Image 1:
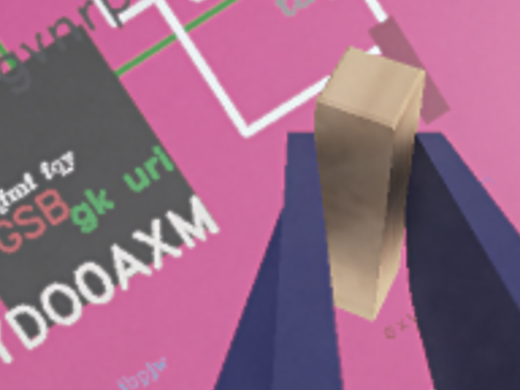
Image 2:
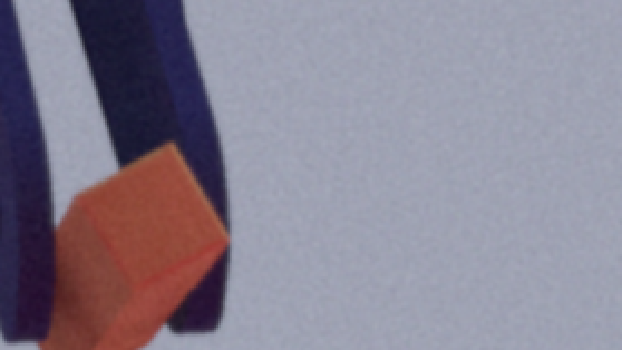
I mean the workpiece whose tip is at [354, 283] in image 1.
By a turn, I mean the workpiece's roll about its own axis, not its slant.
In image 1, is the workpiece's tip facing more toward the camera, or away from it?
away
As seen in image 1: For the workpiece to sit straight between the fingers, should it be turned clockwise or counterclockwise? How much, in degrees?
25.2° counterclockwise
